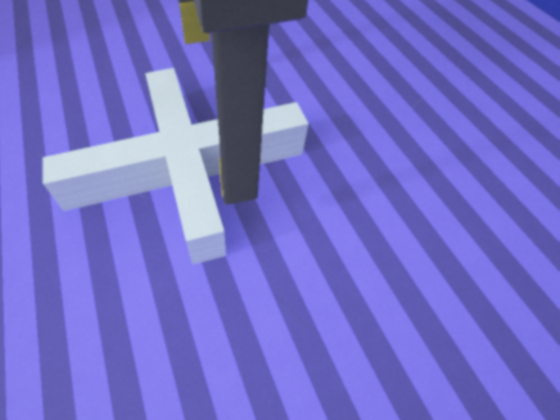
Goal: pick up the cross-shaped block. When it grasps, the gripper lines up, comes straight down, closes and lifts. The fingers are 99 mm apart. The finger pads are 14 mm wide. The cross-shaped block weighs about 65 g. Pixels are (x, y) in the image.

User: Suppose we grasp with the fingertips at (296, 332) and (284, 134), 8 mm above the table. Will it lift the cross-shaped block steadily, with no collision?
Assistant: No
